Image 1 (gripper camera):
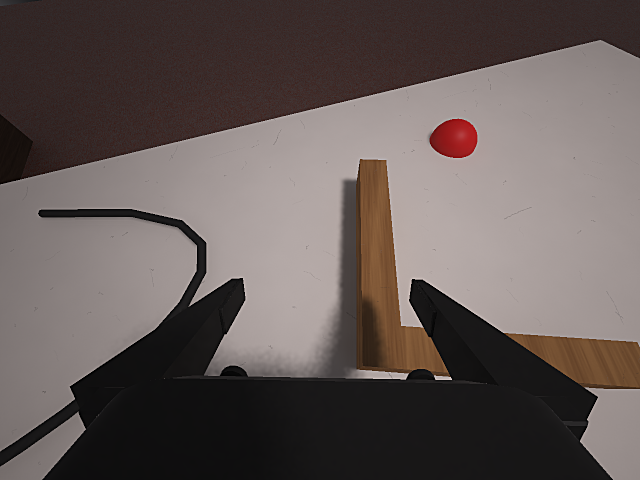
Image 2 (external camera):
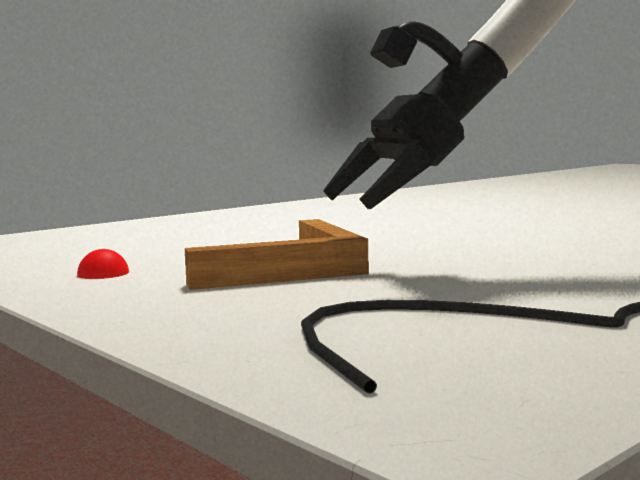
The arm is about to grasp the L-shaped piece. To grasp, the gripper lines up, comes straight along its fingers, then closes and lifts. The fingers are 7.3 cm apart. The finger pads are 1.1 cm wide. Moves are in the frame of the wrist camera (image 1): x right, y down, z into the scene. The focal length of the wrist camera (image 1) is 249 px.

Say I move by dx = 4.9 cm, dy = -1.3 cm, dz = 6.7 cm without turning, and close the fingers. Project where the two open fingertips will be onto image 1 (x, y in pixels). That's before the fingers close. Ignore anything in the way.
[341, 251] and [445, 251]

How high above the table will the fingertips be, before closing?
1.4 cm

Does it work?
Yes.
